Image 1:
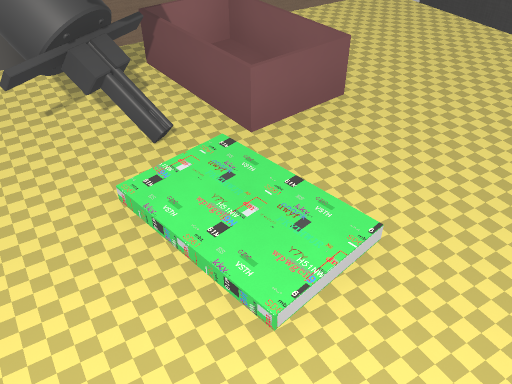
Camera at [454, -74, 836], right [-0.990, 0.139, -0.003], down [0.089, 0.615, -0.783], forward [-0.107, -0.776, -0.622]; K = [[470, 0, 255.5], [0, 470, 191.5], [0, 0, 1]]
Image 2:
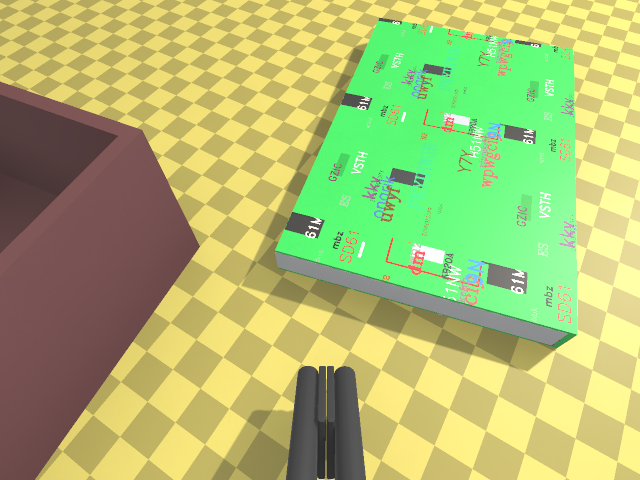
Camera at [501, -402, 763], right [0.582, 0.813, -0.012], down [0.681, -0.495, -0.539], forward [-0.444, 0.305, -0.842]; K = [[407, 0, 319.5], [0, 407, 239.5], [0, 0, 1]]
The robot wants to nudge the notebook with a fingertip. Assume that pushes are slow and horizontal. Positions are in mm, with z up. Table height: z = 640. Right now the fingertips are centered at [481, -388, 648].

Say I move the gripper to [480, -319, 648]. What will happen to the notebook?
It slides, and turns counterclockwise by about 15° (seen from above).

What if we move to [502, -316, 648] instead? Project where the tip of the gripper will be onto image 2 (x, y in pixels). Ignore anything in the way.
[560, 308]

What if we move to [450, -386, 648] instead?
[271, 304]
